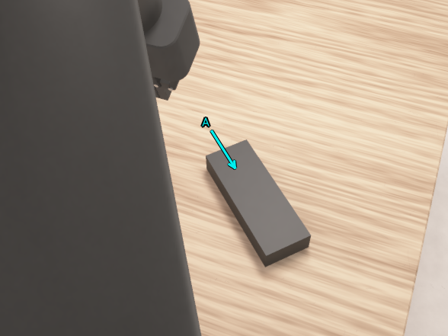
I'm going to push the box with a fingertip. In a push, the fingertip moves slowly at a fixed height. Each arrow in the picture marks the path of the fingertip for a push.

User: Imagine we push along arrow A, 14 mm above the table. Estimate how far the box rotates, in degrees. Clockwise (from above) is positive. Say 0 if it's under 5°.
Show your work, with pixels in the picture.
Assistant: The push goes from (211, 131) to (234, 167).
In the picture, it goes mostly down.
The center of mass is at (255, 199).
The push's line passes through the center of mass.
Pushing down, through the center of mass, slides it with almost no turn.
Answer: 0
